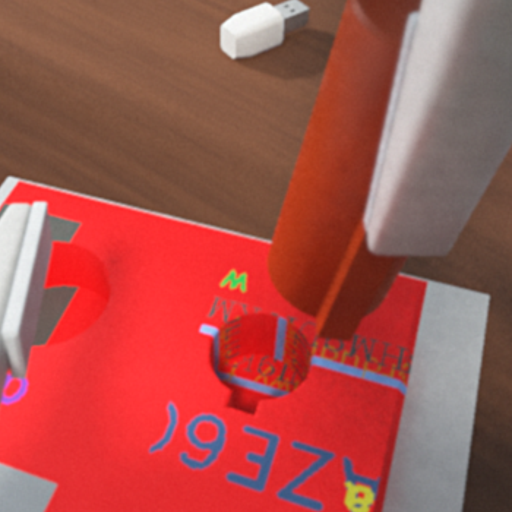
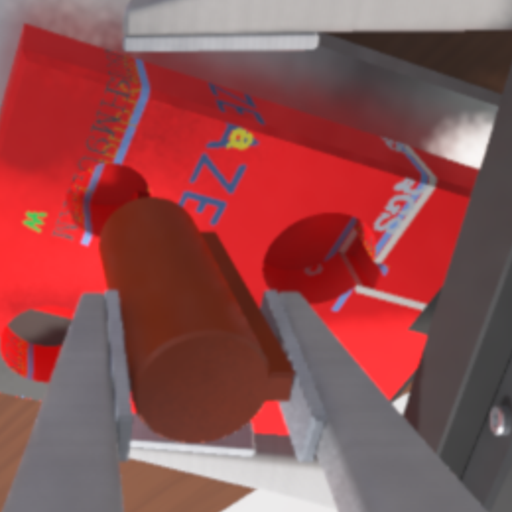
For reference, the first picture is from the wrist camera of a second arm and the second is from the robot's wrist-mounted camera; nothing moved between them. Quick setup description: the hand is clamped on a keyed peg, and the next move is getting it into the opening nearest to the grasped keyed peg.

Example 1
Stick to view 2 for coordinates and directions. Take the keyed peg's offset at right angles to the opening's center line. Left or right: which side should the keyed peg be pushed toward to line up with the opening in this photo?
left

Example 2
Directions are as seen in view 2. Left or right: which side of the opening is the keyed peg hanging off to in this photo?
right

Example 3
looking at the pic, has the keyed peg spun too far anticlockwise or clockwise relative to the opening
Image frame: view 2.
anticlockwise

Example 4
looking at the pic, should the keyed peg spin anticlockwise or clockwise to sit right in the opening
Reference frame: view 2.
clockwise

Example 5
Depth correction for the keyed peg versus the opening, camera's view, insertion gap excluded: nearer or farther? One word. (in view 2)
farther

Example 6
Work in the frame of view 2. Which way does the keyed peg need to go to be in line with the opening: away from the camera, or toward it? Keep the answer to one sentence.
It needs to go away from the camera.

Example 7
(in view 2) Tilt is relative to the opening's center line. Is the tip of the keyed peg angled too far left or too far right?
Too far left

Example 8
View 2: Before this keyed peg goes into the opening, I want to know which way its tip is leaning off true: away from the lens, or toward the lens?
Away from the lens

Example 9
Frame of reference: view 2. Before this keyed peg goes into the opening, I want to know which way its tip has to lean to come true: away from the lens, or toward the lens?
Toward the lens
